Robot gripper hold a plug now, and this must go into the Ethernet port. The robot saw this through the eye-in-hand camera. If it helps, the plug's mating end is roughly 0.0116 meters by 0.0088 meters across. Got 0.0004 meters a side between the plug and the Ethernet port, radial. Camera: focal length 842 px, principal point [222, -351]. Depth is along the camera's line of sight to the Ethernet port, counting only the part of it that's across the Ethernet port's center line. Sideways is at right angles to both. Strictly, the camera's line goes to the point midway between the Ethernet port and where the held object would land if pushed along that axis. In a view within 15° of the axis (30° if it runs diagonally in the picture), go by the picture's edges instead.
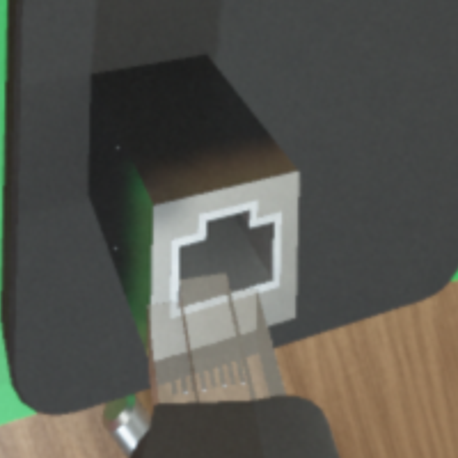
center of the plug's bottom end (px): [202, 324]
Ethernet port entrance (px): [227, 263]
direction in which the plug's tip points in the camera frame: [-0.18, -0.05, 0.98]
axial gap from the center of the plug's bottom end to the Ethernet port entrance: 10.0 mm
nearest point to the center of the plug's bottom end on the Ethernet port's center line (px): [262, 327]
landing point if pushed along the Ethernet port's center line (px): [172, 259]
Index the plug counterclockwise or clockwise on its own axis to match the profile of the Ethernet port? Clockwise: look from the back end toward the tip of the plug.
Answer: clockwise
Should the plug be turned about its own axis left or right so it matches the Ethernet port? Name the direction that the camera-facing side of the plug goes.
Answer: right
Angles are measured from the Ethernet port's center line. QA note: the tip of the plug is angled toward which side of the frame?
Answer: Right
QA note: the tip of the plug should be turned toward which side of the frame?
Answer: Left
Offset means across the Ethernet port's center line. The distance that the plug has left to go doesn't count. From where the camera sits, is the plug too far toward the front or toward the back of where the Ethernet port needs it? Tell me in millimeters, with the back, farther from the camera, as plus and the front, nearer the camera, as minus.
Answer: -5.1 mm
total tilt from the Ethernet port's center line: 12°
